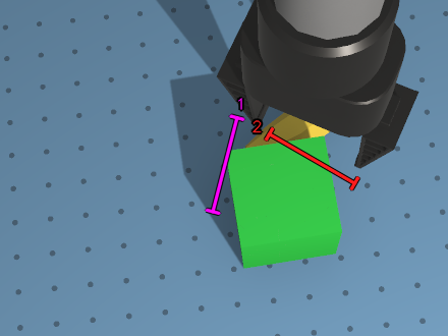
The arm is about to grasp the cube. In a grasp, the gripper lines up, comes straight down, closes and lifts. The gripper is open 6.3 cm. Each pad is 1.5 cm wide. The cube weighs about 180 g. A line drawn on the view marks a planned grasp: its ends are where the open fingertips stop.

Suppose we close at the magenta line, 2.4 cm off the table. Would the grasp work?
No
